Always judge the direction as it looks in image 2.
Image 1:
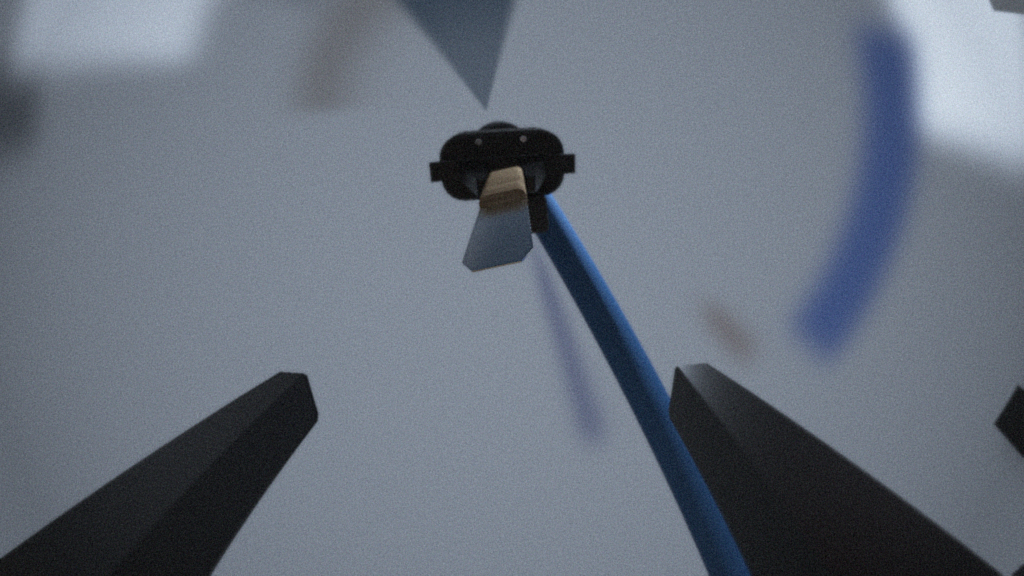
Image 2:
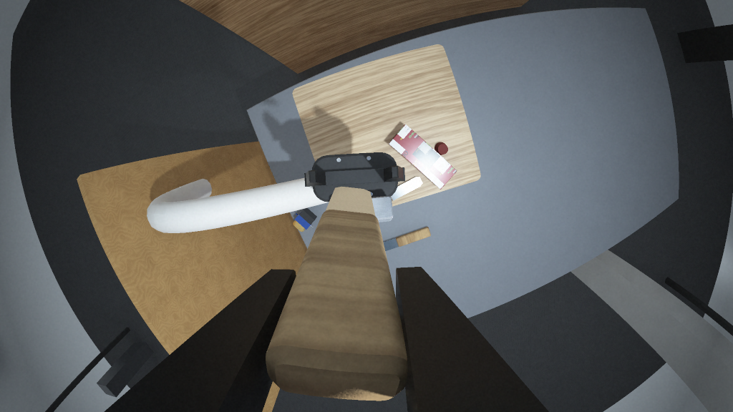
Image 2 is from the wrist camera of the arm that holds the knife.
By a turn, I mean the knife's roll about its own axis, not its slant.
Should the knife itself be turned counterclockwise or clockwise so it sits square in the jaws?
counterclockwise
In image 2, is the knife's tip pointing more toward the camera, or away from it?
away
